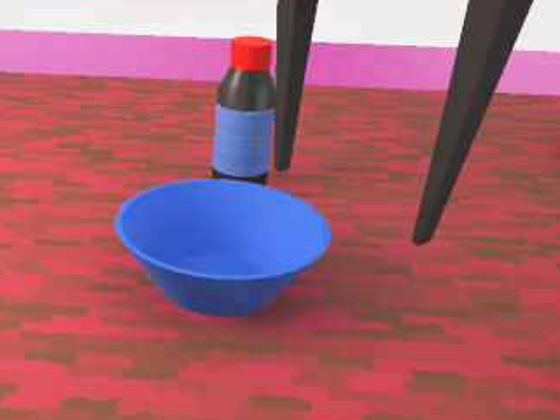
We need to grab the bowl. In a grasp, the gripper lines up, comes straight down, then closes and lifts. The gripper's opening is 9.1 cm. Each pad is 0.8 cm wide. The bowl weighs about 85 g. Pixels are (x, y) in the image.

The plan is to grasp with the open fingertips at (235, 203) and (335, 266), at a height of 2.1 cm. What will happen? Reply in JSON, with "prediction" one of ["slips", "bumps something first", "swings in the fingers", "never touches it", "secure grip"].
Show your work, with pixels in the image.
Way in: clear.
The fingers overlap it by 1.9 cm from their tips.
They meet a corner or a slope.
That's too steep for friction to hold.
Answer: {"prediction": "slips"}
